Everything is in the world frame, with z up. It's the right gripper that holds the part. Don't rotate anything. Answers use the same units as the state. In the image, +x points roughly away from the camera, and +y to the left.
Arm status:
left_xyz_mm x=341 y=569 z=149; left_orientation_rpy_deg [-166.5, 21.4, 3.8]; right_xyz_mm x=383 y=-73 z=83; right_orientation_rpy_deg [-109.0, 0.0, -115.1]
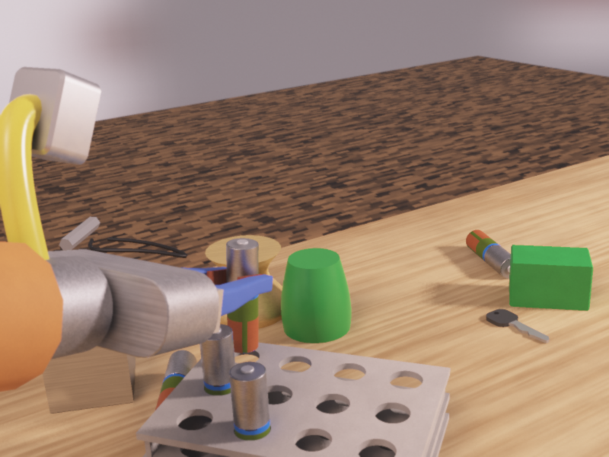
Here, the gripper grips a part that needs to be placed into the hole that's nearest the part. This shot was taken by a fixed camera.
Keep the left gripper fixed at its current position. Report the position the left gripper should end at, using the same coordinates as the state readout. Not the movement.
x=341 y=569 z=149
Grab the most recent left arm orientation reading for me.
[-166.5, 21.4, 3.8]
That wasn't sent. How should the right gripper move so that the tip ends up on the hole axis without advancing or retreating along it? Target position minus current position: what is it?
x=0 y=0 z=0
